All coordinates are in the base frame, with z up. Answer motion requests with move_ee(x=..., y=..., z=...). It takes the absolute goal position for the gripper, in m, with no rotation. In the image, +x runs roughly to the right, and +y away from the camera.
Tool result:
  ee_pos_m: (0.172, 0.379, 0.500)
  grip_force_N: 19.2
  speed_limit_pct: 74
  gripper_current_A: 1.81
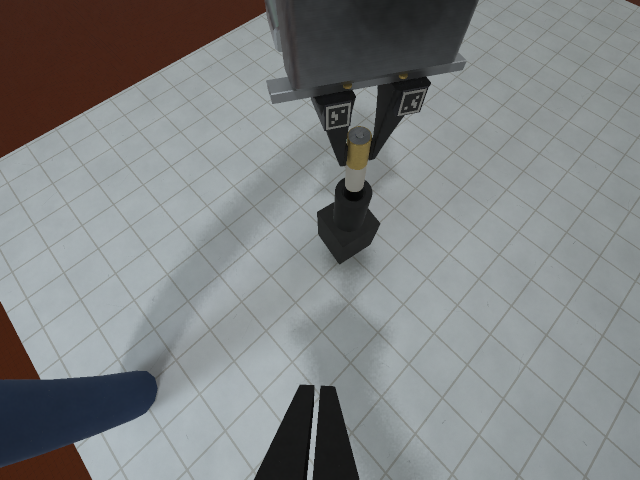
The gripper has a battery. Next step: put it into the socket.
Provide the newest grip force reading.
19.2 N
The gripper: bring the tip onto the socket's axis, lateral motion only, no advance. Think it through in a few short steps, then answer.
Now at (0.172, 0.379, 0.500)
Move by (0.001, -0.002, 0.000)
x: 0.172 + 0.001 = 0.173
y: 0.379 - 0.002 = 0.377
z: 0.500 + 0.000 = 0.500
Answer: move_ee(x=0.173, y=0.377, z=0.500)
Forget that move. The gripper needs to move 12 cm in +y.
move_ee(x=0.172, y=0.499, z=0.500)
